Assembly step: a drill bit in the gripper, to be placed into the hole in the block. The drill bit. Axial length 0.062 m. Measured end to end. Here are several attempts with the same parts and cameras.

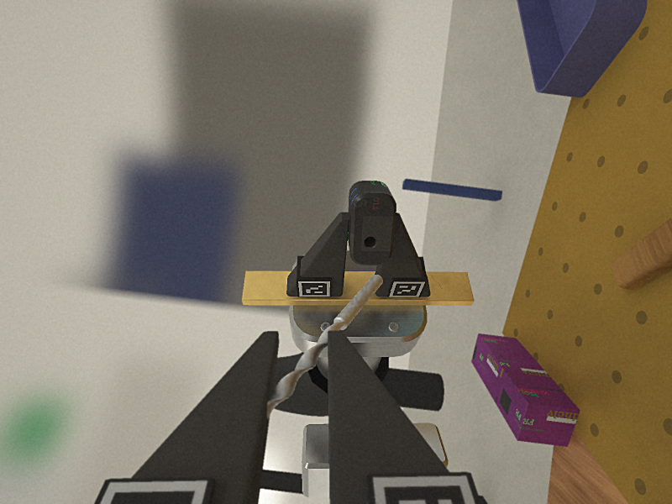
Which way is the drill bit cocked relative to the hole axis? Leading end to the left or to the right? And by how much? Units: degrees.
right, 28°
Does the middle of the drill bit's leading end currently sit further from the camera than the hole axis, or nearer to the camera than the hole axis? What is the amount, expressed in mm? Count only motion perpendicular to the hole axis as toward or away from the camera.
further, 3 mm
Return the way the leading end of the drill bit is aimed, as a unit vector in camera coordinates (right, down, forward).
[0.46, -0.39, 0.80]
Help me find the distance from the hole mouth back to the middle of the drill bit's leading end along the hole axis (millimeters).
22 mm

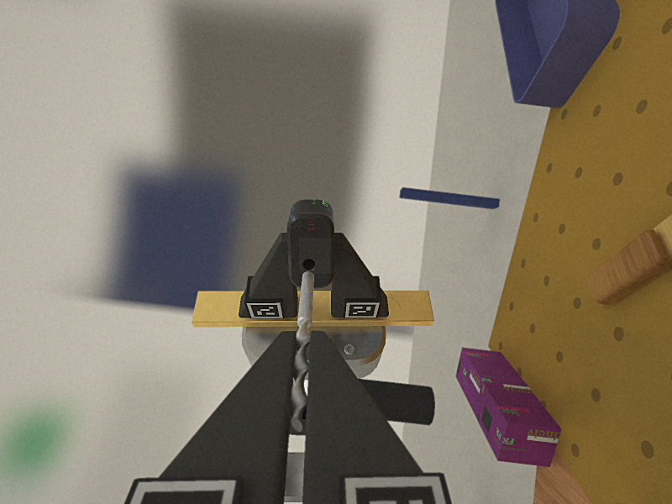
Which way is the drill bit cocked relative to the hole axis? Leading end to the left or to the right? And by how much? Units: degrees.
0°
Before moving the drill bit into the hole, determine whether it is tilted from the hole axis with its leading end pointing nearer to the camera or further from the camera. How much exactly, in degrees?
0°
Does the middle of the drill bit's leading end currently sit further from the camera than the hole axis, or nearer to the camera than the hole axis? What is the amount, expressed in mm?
0 mm
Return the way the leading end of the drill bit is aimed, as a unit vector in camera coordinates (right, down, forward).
[-0.03, -0.41, 0.91]
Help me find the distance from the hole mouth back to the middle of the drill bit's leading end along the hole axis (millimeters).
9 mm

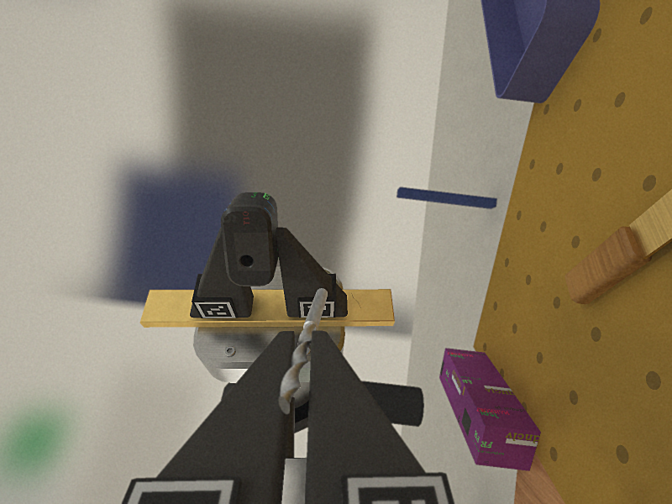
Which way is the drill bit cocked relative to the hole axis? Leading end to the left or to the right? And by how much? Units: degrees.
right, 9°
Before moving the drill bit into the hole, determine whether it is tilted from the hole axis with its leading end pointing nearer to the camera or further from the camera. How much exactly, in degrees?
further, 9°
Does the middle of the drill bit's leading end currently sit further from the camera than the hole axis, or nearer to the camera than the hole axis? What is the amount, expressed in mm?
further, 5 mm
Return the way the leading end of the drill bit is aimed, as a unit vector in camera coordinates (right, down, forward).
[0.08, -0.24, 0.97]
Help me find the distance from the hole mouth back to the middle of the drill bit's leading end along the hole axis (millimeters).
3 mm

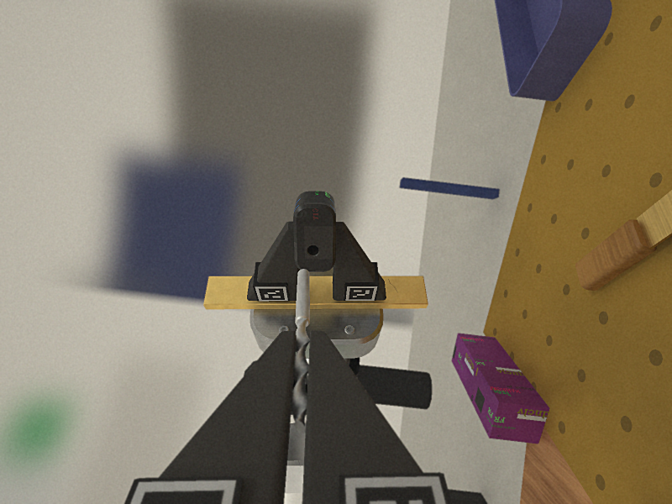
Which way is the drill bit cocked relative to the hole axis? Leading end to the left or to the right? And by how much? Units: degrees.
left, 2°
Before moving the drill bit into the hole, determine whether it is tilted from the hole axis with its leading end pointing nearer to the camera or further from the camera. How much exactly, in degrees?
0°
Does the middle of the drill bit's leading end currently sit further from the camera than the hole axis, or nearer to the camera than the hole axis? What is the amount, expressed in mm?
nearer, 3 mm
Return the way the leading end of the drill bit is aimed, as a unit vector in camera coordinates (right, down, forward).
[-0.06, -0.44, 0.90]
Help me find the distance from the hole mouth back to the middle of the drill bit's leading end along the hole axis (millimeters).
24 mm

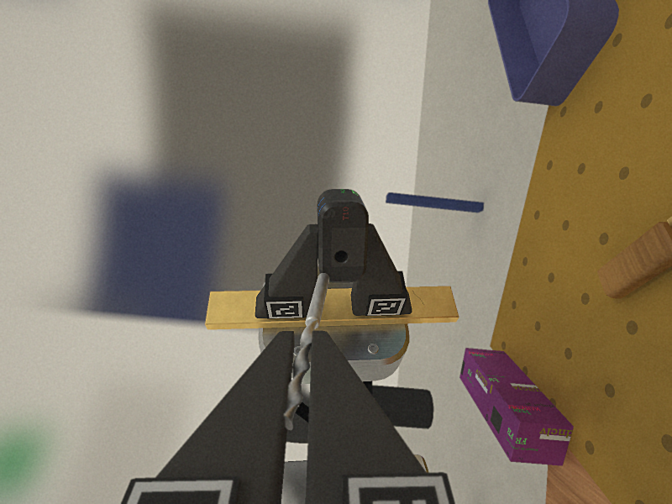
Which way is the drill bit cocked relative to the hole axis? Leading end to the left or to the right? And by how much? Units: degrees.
right, 9°
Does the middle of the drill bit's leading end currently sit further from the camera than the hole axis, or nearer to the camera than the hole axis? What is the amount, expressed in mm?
further, 6 mm
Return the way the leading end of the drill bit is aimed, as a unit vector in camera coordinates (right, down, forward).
[0.09, -0.40, 0.91]
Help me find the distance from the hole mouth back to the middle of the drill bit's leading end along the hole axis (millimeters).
2 mm

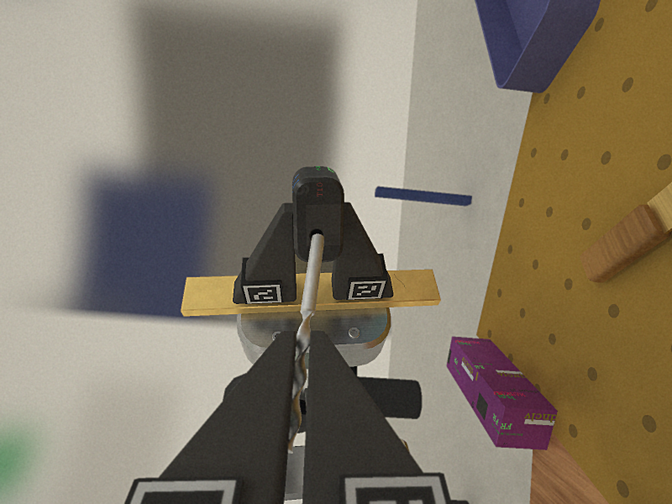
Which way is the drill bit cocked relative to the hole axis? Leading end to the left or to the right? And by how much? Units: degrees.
right, 13°
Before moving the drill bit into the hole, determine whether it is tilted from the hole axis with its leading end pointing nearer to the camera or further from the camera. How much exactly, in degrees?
nearer, 26°
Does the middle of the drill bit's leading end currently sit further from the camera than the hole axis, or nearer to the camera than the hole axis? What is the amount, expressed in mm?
nearer, 1 mm
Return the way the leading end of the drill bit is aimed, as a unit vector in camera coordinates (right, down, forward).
[0.08, -0.77, 0.63]
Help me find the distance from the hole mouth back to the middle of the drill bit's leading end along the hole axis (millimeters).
5 mm
